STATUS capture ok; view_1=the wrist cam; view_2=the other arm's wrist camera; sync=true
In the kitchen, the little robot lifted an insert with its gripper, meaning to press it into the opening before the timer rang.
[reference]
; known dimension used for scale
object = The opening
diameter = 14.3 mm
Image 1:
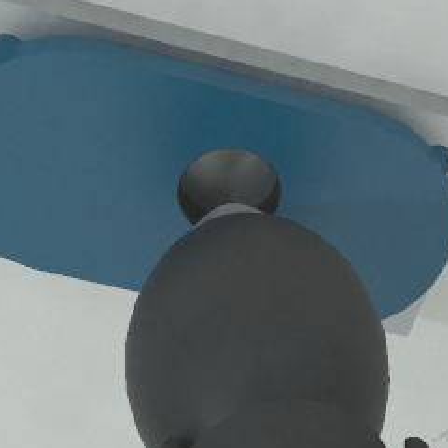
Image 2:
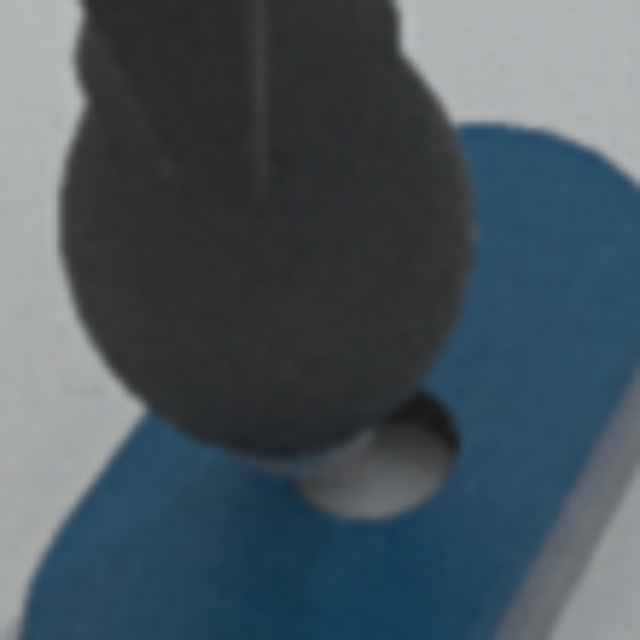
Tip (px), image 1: (231, 236)
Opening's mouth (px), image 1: (229, 193)
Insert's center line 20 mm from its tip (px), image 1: (249, 325)
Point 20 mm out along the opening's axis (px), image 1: (233, 281)
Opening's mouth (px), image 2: (371, 446)
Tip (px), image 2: (303, 425)
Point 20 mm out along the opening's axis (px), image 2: (347, 283)
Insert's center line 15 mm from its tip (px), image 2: (285, 316)
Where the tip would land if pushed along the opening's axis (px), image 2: (306, 444)
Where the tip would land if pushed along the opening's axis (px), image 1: (231, 225)
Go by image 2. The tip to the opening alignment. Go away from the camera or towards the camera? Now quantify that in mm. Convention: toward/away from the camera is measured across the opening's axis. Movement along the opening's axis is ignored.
Towards, 1.5 mm
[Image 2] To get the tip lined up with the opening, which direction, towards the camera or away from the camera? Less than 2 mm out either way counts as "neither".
neither
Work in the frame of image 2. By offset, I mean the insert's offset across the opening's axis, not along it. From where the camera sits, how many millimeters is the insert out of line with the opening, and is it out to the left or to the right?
5.3 mm, to the left
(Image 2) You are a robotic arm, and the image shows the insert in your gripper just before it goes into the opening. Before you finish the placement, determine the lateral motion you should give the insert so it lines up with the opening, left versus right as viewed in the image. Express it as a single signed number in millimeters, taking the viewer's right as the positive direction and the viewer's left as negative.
+5.3 mm
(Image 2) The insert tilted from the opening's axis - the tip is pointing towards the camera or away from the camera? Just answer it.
Away
